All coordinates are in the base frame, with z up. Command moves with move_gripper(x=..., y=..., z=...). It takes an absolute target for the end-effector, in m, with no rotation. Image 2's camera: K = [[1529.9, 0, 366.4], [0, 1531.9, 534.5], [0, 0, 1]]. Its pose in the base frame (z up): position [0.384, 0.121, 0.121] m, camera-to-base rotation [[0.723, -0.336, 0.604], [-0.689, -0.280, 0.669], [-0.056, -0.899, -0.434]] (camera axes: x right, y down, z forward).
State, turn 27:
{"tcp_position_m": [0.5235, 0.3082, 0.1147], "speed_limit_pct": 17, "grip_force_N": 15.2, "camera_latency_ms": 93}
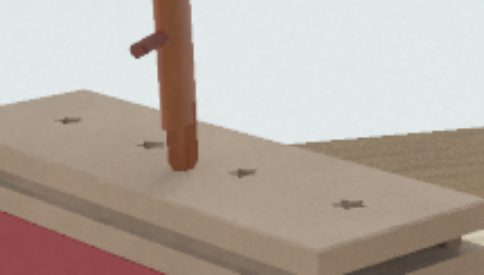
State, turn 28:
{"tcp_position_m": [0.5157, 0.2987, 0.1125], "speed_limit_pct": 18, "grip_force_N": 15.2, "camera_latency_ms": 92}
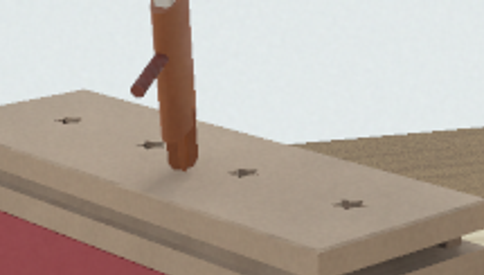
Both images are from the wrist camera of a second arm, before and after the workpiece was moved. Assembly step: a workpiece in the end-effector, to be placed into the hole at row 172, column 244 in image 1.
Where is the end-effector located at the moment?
[0.5157, 0.2987, 0.1125]
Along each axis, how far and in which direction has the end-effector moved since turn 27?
[-0.0078, -0.0095, -0.0022]
